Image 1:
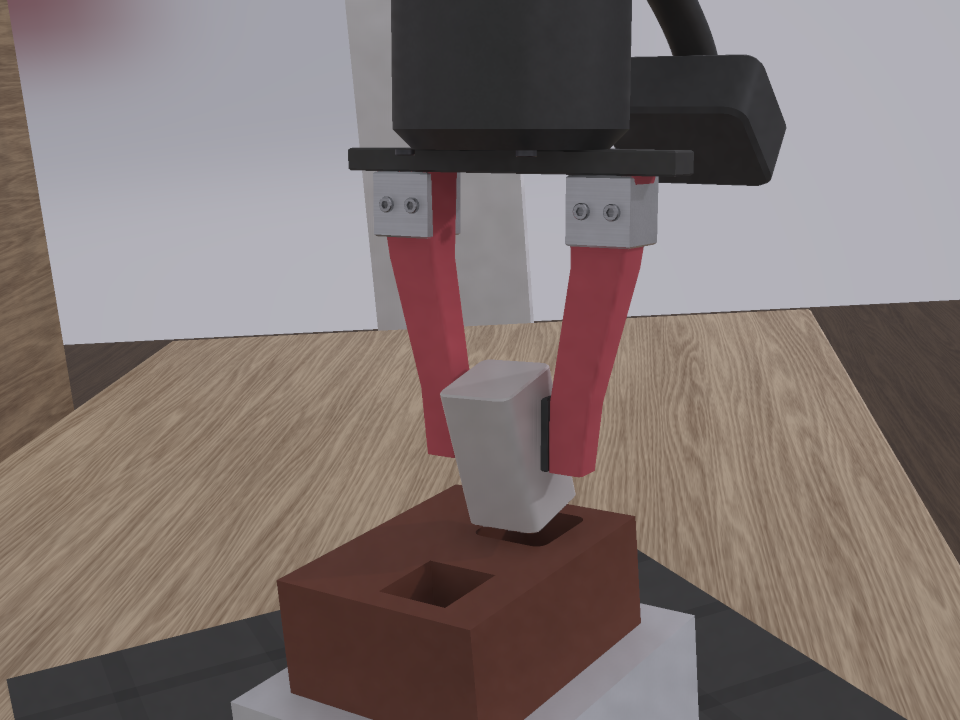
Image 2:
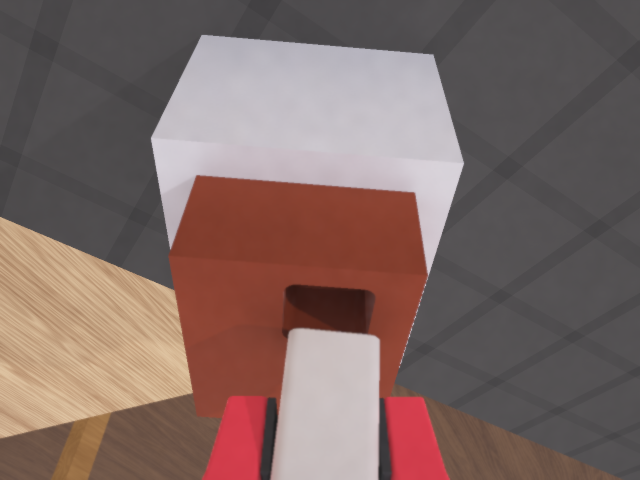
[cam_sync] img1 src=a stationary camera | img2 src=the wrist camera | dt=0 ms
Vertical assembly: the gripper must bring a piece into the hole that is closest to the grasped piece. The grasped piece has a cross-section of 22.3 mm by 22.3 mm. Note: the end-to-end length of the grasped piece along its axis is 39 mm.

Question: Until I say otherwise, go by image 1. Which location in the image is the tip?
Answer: [523, 508]
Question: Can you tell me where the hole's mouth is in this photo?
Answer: [529, 525]
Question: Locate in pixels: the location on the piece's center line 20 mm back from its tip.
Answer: [508, 442]
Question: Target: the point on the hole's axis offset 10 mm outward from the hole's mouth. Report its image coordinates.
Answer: [527, 491]
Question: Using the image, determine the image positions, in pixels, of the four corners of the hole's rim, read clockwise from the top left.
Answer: [470, 533], [518, 505], [587, 518], [541, 548]
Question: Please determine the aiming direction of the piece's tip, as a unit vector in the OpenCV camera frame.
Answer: [0.21, 0.91, 0.37]
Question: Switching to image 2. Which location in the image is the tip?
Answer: [331, 349]
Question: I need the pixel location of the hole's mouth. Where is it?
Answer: [326, 316]
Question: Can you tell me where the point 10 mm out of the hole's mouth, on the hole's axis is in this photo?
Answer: [325, 348]
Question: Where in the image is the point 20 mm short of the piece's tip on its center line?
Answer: [326, 428]
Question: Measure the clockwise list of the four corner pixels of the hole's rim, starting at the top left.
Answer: [283, 283], [377, 290], [365, 345], [281, 339]
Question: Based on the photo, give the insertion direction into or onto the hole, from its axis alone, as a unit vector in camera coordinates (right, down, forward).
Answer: [0.04, -0.69, 0.73]
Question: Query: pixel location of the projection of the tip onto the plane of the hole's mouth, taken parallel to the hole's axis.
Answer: [332, 328]
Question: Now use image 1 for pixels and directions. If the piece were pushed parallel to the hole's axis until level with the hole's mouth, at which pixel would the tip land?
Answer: [525, 533]
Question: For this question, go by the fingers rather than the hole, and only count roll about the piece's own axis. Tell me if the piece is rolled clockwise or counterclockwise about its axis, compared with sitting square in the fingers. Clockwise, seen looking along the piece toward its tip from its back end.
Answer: clockwise
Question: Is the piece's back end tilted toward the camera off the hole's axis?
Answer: yes
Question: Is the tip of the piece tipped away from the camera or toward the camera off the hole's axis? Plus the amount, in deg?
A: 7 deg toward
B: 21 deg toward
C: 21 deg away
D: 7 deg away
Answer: D
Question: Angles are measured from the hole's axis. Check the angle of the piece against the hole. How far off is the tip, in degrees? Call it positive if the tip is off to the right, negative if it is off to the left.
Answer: +7°
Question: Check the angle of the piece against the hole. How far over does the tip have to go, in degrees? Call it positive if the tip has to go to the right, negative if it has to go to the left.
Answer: -7°
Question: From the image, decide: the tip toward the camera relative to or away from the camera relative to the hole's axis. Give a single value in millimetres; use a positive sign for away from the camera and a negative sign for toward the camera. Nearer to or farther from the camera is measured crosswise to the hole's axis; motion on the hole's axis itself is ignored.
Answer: -5
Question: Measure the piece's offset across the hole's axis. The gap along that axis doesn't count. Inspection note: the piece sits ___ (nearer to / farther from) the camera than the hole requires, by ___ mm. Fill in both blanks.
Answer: Nearer to, 5 mm
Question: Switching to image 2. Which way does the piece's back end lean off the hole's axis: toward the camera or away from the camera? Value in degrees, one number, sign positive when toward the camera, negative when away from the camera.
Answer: -10
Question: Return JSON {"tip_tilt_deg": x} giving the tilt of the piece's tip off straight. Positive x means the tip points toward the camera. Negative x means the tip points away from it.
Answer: {"tip_tilt_deg": 10}
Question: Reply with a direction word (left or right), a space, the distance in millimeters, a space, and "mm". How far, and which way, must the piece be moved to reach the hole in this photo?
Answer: left 2 mm
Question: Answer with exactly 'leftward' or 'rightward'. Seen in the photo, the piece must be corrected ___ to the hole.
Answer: leftward
